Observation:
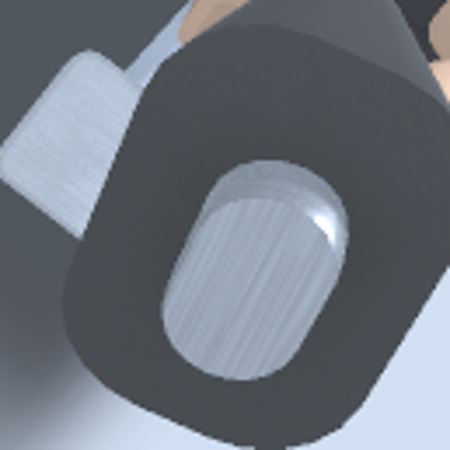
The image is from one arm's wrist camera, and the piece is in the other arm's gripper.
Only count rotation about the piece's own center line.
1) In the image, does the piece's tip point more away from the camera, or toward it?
toward
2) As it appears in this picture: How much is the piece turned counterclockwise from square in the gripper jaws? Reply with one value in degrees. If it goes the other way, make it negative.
11.2
